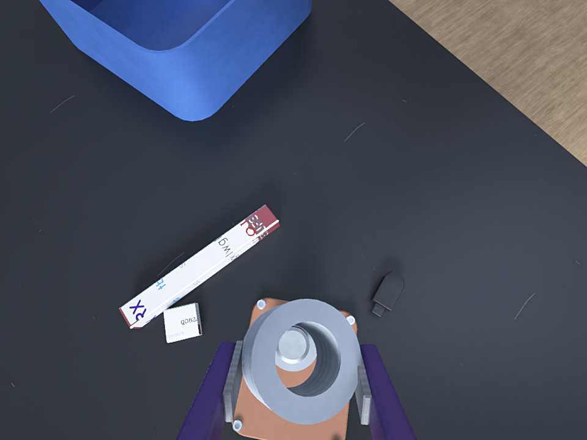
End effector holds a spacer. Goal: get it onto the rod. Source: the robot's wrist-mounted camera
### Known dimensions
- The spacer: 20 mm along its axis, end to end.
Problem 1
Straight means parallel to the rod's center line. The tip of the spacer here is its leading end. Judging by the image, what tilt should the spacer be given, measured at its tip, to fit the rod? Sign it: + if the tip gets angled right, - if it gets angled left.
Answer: 18°
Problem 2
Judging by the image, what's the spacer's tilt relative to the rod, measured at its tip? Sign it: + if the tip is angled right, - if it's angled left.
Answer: -18°
